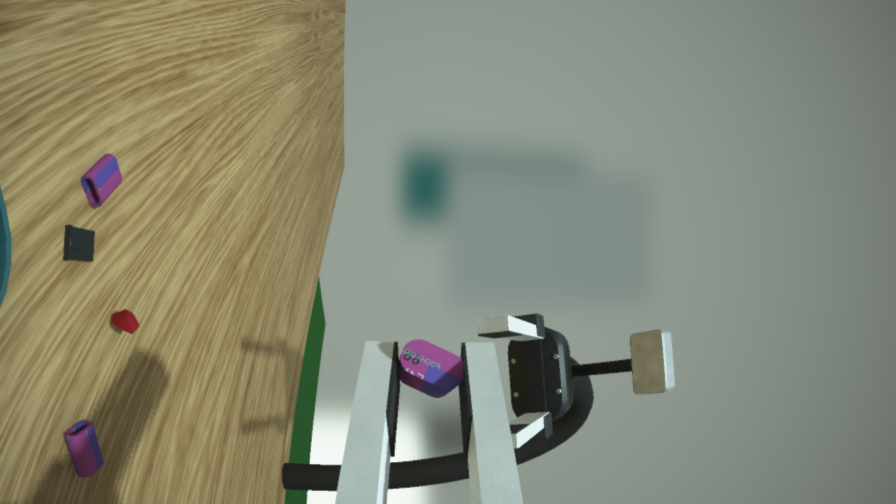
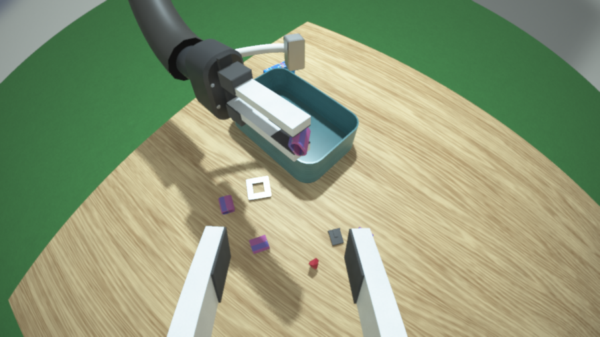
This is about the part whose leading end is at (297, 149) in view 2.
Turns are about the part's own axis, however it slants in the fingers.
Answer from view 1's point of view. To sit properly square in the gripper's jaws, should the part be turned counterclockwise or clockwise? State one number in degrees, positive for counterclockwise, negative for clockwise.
24
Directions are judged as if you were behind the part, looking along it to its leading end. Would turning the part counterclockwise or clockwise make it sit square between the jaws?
counterclockwise
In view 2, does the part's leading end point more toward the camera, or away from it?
toward
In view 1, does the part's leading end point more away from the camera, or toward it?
away
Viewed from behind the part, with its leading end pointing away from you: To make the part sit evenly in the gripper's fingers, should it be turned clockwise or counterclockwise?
counterclockwise
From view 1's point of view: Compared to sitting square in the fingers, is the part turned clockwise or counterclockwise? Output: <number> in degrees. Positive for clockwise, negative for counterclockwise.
24
